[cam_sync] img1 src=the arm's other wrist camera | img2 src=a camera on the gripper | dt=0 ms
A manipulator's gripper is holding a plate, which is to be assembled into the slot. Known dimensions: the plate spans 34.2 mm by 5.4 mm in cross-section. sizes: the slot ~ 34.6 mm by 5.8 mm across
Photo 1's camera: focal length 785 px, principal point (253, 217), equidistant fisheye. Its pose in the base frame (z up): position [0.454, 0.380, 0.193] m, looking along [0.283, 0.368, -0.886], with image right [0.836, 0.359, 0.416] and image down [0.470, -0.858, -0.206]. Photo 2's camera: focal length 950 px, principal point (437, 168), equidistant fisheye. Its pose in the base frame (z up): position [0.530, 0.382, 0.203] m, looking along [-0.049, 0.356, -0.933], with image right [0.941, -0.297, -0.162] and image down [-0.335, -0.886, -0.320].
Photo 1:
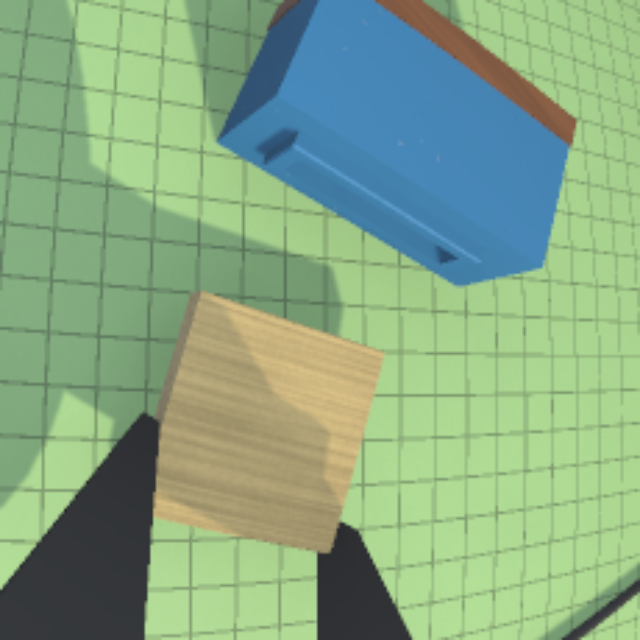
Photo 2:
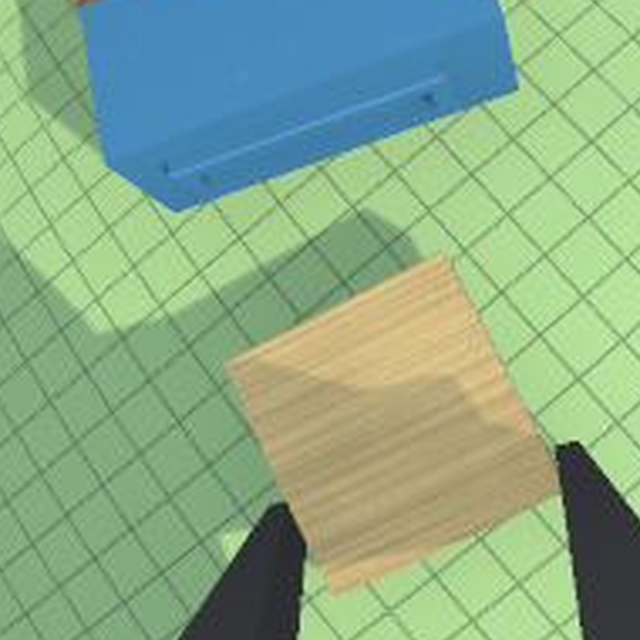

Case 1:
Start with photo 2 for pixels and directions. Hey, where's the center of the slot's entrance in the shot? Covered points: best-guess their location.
(316, 143)
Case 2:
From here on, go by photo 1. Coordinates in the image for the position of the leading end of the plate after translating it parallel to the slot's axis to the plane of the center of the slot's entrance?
(334, 209)
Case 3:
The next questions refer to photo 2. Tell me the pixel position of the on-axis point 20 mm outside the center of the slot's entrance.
(354, 276)
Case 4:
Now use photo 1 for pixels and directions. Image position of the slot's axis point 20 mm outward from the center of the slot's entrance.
(336, 322)
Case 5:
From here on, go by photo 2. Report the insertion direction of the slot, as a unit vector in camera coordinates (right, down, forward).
[-0.29, -0.89, 0.36]
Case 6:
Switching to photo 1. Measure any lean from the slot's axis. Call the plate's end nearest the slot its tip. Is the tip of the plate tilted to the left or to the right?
The tip is tilted to the left.
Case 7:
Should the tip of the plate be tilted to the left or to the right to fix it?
The tip should be tilted to the right.
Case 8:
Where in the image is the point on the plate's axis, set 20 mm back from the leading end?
(258, 440)
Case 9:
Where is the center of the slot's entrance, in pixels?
(374, 215)
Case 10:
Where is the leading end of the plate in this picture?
(291, 322)
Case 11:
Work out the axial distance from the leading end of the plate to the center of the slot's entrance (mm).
22 mm
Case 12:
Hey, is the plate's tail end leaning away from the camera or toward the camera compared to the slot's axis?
away
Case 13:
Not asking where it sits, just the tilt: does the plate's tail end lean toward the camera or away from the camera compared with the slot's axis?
away
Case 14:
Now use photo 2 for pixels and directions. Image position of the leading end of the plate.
(335, 309)
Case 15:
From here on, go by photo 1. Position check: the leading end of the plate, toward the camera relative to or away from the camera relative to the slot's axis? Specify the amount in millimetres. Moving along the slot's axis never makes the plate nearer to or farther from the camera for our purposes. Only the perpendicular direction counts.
away, 3 mm
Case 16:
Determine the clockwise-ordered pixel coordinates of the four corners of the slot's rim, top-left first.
(282, 169), (299, 159), (459, 258), (439, 264)
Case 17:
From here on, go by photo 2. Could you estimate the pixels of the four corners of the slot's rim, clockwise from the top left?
(196, 177), (430, 92), (437, 109), (211, 190)
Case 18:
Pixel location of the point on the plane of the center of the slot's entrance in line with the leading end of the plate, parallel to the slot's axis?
(296, 167)
